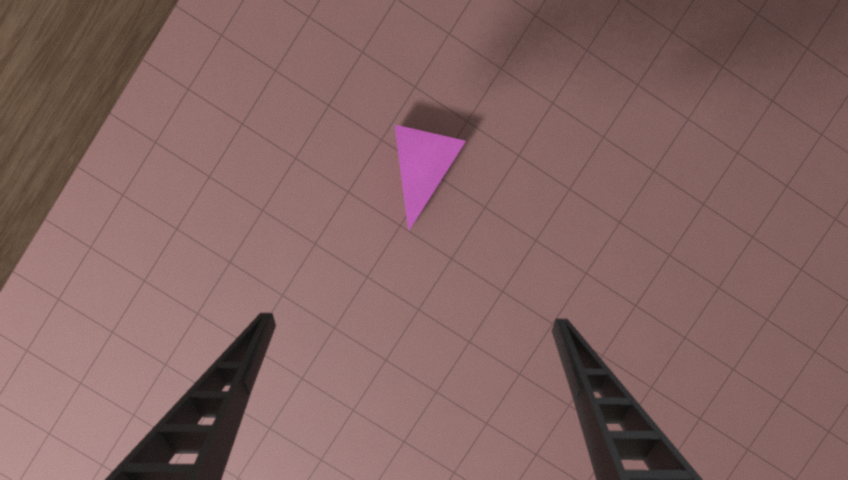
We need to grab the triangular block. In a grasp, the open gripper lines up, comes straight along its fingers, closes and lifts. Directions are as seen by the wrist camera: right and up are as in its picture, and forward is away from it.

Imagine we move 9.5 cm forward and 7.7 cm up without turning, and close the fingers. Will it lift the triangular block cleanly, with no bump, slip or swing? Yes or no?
Yes
